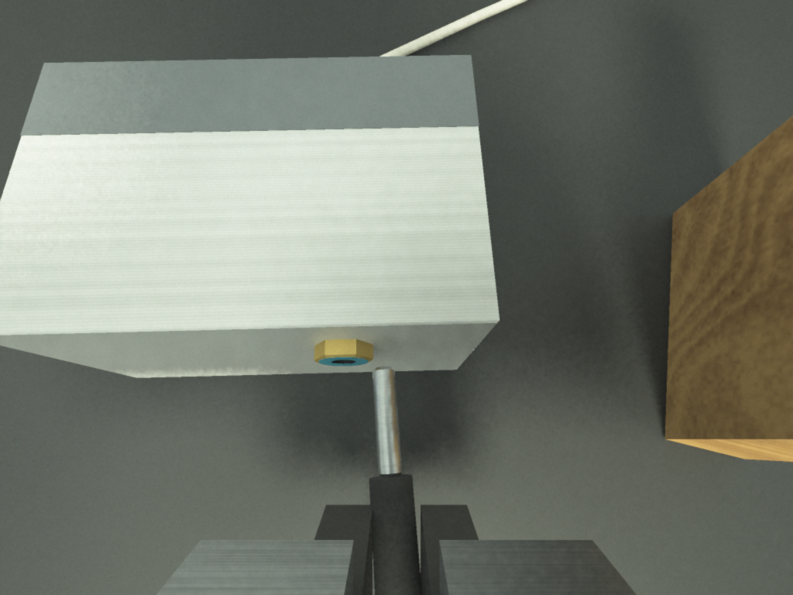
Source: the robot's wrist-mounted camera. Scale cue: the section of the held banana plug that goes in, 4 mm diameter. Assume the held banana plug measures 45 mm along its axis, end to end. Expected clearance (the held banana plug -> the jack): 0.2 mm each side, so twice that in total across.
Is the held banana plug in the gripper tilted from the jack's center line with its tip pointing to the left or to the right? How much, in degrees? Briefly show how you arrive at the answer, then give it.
Tip at [383, 367]
30 mm back along its center line: [396, 560]
If it were straight, that would be at [386, 560]
The difference has a component of 10.0 px to the right
At about 6.42 px/mm, that's 10.0 / 6.42 = 1.6 mm
Its back end leans asin(1.6 / 30) = 3° that way, so its tip points to the left
So: left, 3°
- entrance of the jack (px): [343, 361]
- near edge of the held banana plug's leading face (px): [383, 366]
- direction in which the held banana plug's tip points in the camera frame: [-0.08, -0.94, 0.32]
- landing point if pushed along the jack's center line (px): [383, 361]
